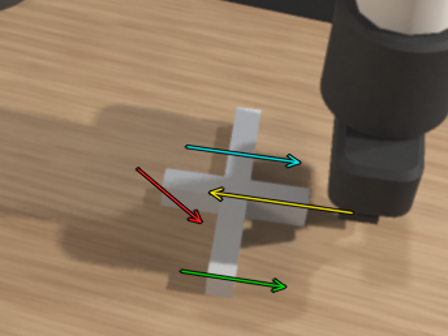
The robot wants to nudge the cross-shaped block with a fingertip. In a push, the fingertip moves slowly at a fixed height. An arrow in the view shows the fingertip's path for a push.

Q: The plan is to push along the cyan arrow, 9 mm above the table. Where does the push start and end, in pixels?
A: From (187, 146) to (298, 162)

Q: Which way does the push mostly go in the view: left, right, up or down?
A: right

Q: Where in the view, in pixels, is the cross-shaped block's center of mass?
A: (234, 197)

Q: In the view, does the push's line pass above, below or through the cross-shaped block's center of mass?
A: Above it

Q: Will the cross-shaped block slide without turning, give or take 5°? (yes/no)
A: no
